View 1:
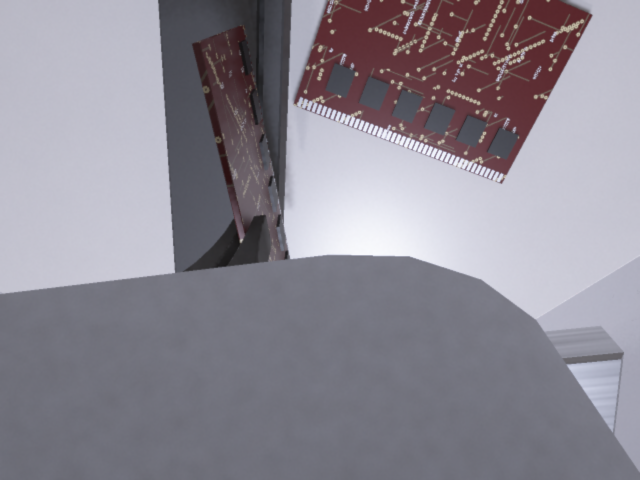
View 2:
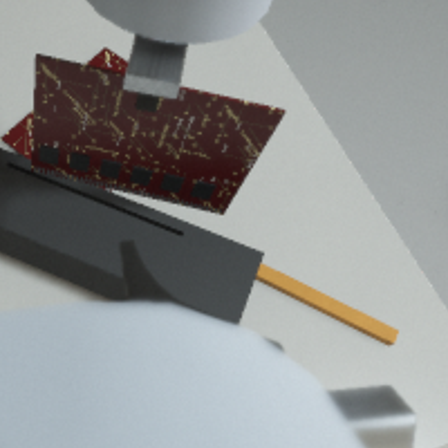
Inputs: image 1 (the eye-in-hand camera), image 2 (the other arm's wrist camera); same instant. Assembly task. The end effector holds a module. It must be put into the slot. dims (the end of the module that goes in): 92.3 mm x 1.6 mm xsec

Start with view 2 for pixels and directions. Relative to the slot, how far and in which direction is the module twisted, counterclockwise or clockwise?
It's twisted 12° counterclockwise.

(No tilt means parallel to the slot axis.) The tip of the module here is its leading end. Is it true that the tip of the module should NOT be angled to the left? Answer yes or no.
yes

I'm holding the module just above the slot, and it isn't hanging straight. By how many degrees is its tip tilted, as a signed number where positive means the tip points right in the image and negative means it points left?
-3°

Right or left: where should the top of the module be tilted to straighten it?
left

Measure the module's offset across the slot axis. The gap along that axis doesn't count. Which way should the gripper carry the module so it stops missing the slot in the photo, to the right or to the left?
It should carry it to the left.

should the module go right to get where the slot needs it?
no

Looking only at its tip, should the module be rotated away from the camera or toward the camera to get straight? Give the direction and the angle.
Away from the camera, 2°

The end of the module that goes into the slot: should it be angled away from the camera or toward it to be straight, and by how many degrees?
Away from the camera, 2°

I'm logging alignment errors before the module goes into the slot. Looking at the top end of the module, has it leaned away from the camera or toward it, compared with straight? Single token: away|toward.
away
